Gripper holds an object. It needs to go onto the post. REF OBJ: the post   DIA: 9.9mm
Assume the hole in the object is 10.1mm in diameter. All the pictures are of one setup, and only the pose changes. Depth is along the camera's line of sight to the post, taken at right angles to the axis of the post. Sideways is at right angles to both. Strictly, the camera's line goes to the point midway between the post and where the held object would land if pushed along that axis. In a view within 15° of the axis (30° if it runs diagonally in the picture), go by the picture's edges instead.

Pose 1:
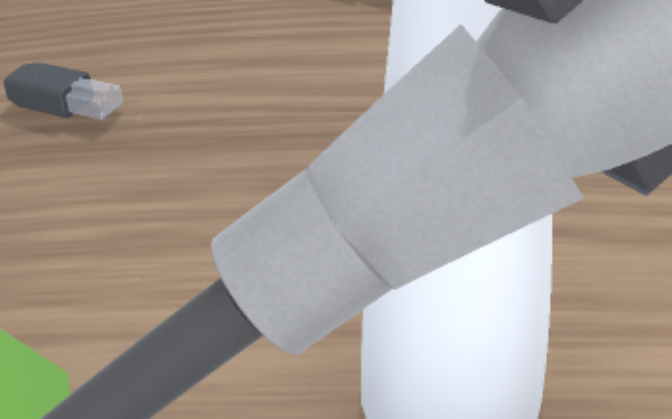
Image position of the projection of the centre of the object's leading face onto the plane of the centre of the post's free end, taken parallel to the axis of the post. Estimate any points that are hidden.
(245, 303)

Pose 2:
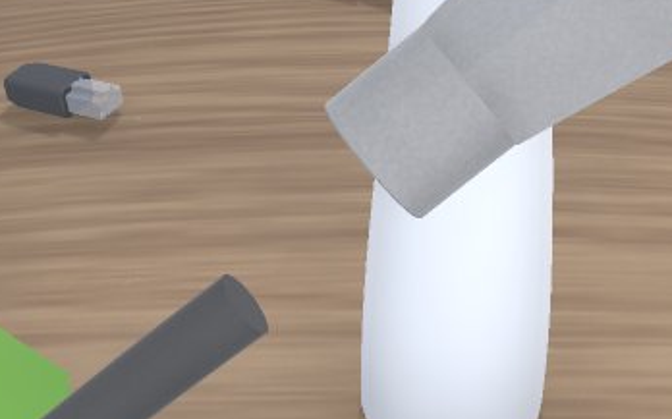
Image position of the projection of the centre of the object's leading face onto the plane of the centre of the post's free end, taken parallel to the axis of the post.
(222, 271)

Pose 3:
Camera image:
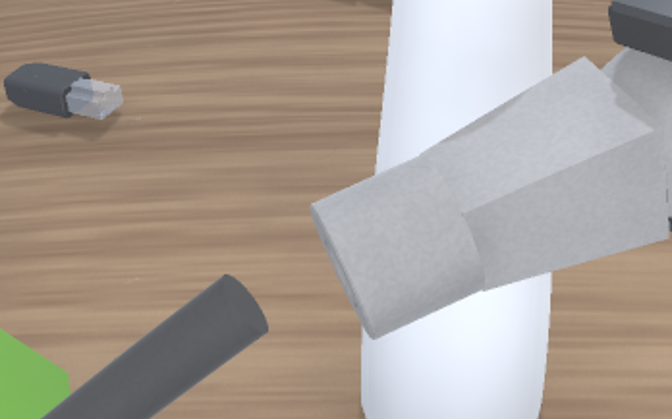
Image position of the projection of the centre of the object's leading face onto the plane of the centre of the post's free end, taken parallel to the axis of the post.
(259, 330)

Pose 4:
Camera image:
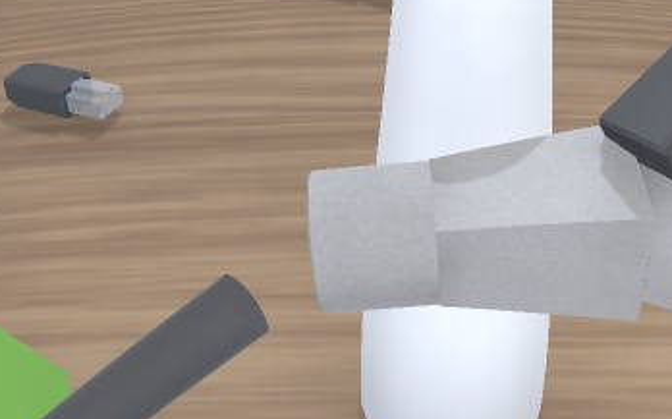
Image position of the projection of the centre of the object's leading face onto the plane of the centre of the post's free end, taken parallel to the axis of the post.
(246, 293)

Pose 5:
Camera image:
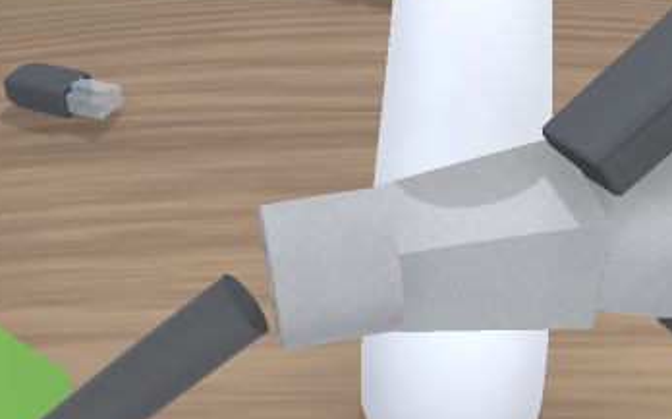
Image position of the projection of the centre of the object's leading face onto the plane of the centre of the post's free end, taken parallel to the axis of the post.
(240, 300)

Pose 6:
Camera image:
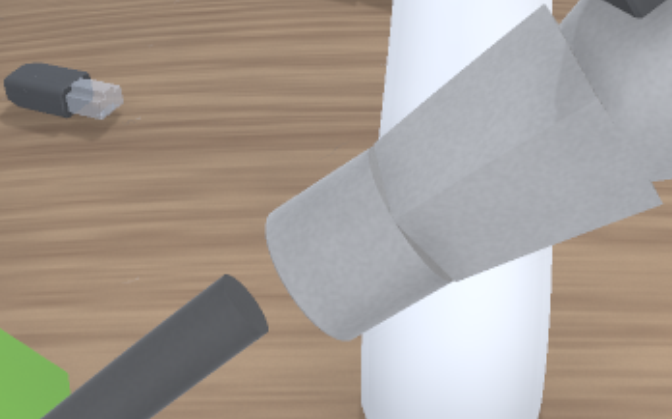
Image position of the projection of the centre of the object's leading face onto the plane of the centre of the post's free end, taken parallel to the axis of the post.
(248, 321)

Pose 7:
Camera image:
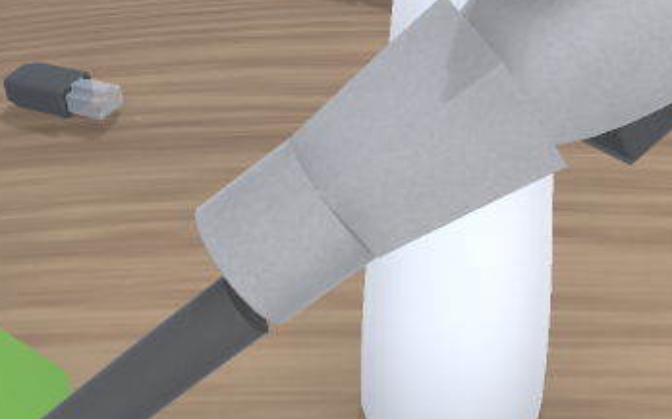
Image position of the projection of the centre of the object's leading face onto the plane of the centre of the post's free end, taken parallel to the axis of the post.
(226, 275)

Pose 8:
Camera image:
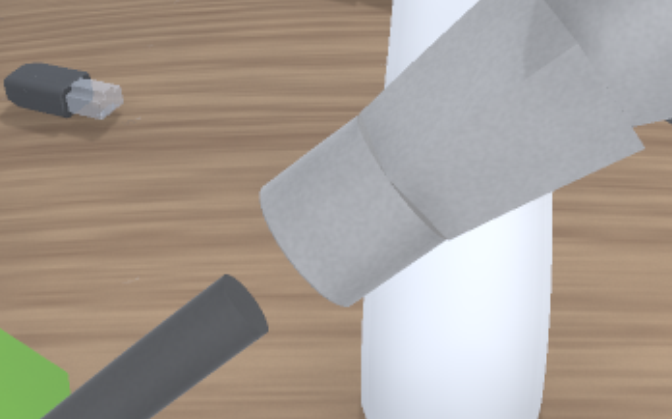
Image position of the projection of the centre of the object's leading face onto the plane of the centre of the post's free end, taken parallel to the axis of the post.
(238, 296)
